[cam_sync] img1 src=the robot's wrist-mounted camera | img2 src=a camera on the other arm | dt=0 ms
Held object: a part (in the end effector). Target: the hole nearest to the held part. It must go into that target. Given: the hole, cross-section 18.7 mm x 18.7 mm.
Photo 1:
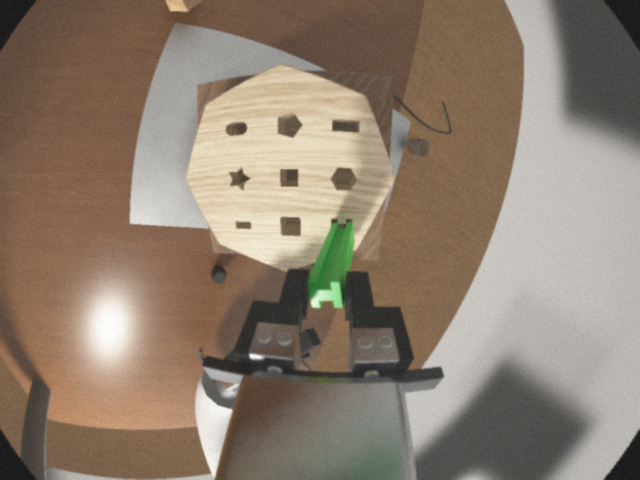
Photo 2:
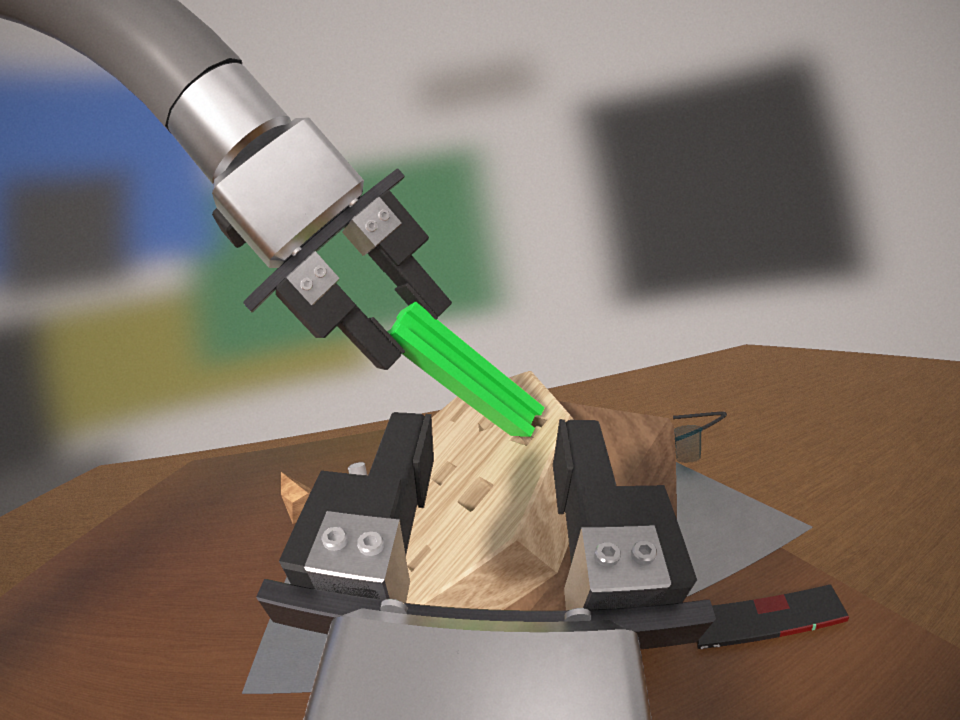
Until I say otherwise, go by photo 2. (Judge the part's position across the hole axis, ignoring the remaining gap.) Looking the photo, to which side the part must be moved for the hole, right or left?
Left
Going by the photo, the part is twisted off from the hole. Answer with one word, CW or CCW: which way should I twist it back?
CW
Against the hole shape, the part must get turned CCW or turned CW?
CW
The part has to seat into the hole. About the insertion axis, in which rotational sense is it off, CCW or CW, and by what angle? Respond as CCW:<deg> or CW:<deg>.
CCW:10.0
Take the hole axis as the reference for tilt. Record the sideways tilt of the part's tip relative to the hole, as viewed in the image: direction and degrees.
Right, 8.5°
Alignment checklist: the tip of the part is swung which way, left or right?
right
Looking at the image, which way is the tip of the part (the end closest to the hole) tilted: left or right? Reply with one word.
right
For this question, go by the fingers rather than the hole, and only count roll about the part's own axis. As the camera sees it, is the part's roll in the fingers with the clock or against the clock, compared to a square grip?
against the clock
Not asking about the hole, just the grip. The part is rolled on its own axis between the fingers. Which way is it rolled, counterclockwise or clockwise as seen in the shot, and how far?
Counterclockwise, 9.9°
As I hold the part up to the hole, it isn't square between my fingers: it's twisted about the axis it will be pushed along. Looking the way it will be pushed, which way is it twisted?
Counterclockwise
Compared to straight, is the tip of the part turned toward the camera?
No
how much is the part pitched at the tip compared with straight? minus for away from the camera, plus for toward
-2.1°
